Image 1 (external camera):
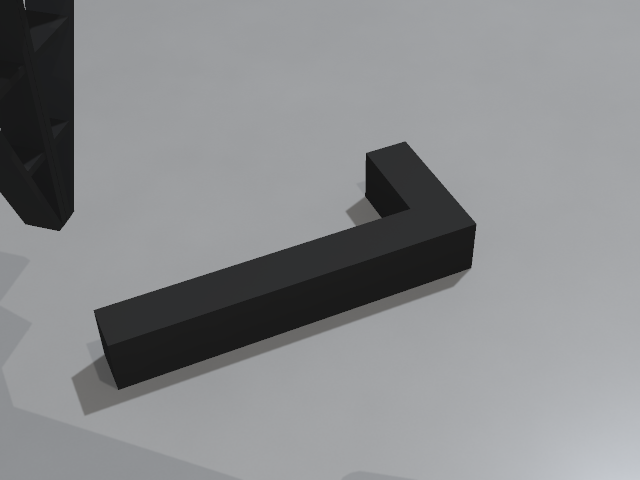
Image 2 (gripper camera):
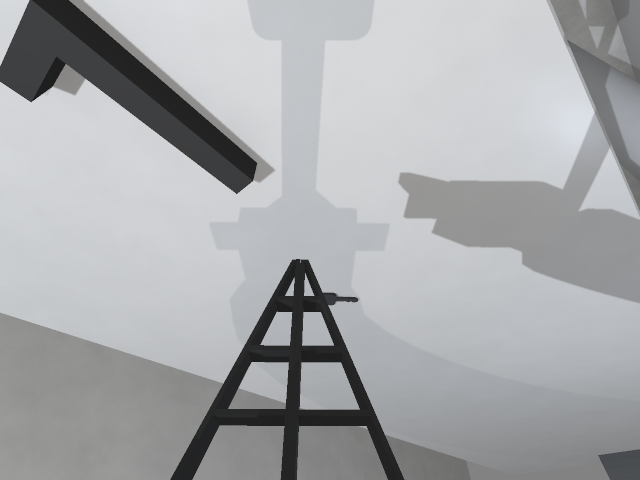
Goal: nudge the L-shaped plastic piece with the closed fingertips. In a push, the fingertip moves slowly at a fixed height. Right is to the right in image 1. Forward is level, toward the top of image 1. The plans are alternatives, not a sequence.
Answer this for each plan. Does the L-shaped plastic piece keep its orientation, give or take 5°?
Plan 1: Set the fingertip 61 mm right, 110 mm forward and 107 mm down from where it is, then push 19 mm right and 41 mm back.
No.
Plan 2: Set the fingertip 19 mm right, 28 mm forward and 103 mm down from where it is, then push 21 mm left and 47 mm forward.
No.
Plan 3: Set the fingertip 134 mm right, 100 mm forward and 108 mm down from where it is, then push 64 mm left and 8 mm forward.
No.
